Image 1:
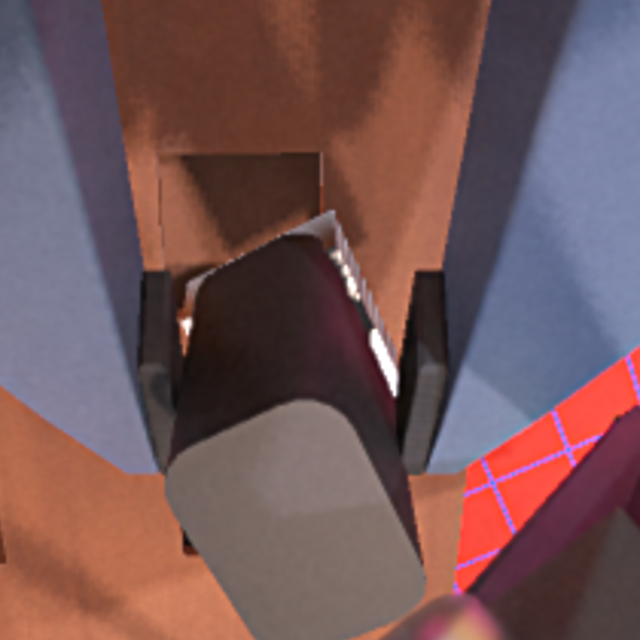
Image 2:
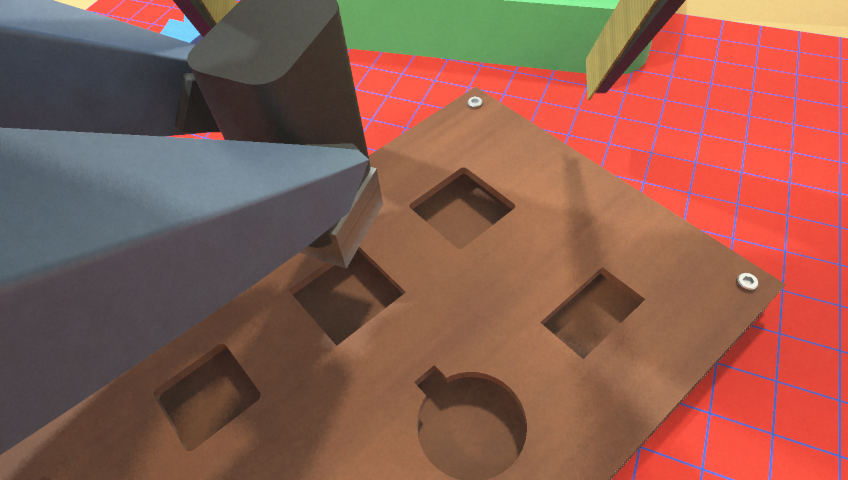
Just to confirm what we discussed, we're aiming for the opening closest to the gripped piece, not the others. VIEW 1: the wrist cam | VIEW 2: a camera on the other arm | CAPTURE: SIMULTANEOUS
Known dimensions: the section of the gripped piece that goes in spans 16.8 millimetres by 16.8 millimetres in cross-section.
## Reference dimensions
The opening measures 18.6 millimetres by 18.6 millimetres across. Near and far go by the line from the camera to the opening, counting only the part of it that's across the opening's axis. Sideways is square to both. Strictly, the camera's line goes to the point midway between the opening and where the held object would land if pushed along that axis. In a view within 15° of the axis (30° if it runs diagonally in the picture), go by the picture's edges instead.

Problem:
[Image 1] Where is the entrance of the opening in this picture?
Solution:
(241, 238)

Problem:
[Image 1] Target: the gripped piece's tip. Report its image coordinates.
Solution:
(294, 314)

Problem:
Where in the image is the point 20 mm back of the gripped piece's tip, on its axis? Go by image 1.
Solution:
(296, 394)

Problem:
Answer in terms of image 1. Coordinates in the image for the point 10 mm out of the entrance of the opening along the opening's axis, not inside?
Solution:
(242, 268)

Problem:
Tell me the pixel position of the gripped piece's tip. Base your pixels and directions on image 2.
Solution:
(329, 226)

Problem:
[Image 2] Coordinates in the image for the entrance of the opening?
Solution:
(346, 291)

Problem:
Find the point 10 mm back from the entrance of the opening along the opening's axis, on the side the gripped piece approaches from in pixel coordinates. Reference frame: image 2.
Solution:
(337, 265)

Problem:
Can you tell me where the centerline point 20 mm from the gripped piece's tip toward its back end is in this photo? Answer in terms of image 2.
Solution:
(307, 158)

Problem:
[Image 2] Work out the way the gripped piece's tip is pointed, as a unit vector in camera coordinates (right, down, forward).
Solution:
[0.05, 0.57, 0.82]

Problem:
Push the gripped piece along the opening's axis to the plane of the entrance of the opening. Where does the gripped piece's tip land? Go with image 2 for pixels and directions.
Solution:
(343, 267)

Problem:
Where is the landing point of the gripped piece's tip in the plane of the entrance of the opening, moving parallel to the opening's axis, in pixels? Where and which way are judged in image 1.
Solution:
(288, 266)

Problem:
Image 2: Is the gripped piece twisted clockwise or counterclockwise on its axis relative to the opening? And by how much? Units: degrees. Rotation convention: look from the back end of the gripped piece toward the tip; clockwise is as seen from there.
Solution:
26.4° counterclockwise

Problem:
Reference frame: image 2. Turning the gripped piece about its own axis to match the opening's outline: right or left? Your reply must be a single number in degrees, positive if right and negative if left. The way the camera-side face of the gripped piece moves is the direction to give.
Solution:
-26.4

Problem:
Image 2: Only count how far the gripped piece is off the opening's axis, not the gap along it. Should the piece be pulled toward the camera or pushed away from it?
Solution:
pulled

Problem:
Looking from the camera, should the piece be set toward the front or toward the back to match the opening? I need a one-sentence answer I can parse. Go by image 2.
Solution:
It should be set toward the front.

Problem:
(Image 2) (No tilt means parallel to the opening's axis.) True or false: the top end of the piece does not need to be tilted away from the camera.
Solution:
False

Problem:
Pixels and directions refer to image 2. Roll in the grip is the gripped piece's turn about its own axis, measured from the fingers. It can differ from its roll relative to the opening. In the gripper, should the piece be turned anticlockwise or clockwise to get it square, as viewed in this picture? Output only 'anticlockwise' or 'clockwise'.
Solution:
clockwise

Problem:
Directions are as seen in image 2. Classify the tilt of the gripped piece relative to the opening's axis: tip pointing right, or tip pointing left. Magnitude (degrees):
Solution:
0.7° left

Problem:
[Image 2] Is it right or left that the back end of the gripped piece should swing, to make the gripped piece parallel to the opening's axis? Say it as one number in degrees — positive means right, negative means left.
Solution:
-0.7

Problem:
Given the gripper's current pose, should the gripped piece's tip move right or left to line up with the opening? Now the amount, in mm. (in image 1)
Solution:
5.3 mm left

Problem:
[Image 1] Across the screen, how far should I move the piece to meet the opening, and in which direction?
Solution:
5.3 mm to the left
